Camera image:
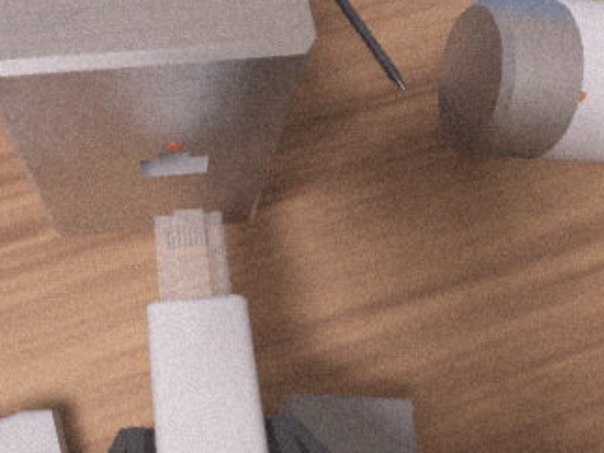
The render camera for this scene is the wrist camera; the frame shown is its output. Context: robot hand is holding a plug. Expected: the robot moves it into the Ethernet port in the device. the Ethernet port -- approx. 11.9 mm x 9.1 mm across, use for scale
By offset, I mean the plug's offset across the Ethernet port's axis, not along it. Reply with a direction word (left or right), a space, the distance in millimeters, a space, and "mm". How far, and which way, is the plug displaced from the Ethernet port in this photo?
right 1 mm

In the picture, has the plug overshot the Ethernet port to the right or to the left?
It has overshot to the right.

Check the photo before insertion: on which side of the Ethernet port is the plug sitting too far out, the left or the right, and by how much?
The right, 1 mm

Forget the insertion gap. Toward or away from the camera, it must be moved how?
Toward the camera

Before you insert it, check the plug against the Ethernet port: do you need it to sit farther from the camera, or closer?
Closer
